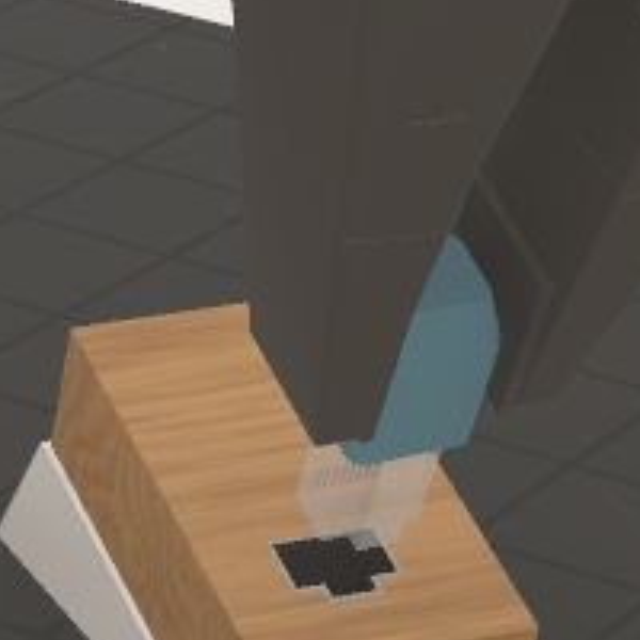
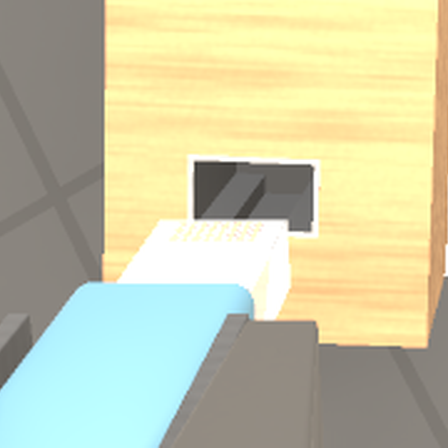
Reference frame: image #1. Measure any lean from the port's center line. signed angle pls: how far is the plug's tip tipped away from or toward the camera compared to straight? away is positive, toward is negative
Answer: +5.3°
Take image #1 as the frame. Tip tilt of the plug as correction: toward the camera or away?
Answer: As correction, the tip should be tilted 5.3° toward the camera.
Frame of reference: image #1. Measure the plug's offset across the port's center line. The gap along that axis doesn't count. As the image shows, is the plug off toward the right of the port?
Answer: Yes
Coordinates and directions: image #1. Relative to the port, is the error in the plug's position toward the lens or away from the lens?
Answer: Toward the lens
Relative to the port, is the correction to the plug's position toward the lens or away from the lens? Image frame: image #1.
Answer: Away from the lens
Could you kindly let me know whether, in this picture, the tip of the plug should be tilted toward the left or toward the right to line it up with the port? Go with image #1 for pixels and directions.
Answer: The tip should be tilted toward the right.
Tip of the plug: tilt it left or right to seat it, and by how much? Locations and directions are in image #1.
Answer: Right by 3.0°
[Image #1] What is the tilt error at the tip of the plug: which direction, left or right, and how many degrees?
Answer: Left, 3.0°
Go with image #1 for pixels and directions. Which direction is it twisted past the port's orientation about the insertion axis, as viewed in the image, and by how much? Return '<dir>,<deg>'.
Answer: counterclockwise,2.7
